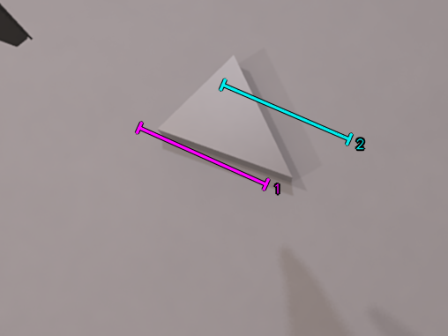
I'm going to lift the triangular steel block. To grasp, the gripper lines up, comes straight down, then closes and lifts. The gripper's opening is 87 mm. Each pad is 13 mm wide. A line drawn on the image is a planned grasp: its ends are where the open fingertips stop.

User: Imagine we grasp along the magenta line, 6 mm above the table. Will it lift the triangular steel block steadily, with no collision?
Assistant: No.
